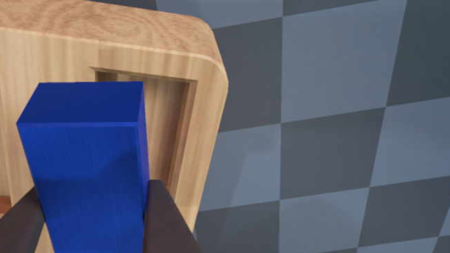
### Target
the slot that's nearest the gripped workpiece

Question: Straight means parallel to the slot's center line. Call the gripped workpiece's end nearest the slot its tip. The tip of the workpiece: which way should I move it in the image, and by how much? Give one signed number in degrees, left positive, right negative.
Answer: 3°

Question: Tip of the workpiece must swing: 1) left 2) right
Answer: 1

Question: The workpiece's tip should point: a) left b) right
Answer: a

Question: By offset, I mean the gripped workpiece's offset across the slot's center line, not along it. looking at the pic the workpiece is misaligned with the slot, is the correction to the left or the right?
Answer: to the right

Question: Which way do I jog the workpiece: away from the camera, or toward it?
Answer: away

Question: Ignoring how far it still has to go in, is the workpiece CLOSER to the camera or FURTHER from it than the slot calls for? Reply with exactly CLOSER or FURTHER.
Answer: CLOSER

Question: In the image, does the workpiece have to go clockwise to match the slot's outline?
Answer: Yes.

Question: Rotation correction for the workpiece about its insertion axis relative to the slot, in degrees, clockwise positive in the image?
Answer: +9
